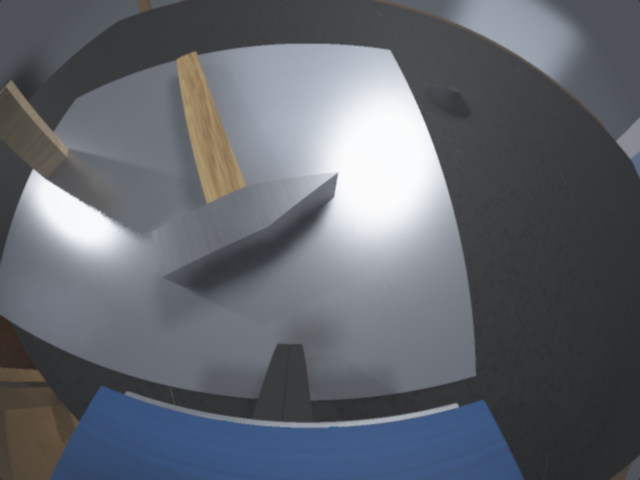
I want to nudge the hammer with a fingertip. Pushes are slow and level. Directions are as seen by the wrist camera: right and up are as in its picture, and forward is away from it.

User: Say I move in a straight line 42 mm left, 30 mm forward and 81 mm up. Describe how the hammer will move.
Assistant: It slides along with almost no turn.

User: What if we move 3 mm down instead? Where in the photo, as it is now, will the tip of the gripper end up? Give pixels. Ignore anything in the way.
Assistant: (290, 357)

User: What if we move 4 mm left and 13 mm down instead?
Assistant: (284, 373)
